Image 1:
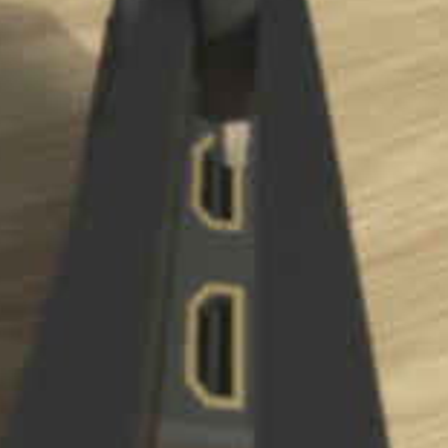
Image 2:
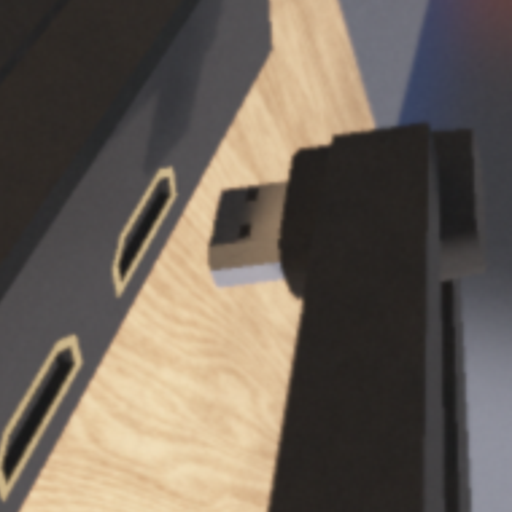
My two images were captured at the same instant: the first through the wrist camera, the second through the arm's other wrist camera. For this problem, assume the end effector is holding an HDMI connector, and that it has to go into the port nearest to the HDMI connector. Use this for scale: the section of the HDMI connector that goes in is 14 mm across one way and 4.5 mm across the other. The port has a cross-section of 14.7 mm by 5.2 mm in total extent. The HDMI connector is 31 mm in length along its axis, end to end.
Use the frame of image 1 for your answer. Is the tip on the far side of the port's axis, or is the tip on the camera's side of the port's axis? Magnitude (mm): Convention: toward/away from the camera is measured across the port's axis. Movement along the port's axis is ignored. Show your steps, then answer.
Image 1: tip at (231, 135), port at (217, 179)
Image 2: tip at (218, 231), port at (144, 222)
Let g be the gap along the axis, d the offset away from image 1's camera, and s the offset to the right in image 1
s ≈ 0.2 mm
In image 1 it looks 6.5 mm out along the axis: 0.64 g + 0.77 d = 6.5
In image 2 it looks 8.4 mm out along the axis: 0.94 g + 0.28 d + 0.21 s = 8.4
Solving: g = 8.5 mm, d = 1.4 mm
=> far side, 1.4 mm
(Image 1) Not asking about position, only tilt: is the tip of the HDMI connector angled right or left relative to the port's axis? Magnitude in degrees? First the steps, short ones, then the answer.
Tip at (231, 135)
20 mm back along its center line: (227, 17)
If it were straight, that would be at (259, 39)
The difference has a component of 36.8 px left
At about 7.21 px/mm, that's 36.8 / 7.21 = 5.1 mm
Its tail end leans asin(5.1 / 20) = 15° that way, so its tip points right
=> right, 15°
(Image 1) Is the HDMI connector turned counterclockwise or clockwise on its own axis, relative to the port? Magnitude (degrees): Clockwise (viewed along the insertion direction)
clockwise, 3°
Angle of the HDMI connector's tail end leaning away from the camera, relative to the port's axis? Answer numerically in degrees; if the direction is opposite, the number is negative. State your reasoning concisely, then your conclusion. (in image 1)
If it were straight, the HDMI connector would be seen about 42° from end-on
It's seen about 53° from end-on
Its tail end leans 53 - 42 = 11° away from the camera, so its tip points towards the camera
=> 11
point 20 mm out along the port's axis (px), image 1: (243, 88)
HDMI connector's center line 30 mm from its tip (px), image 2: (472, 198)
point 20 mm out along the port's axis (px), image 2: (309, 255)
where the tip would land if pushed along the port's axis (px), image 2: (149, 217)
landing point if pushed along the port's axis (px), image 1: (220, 173)
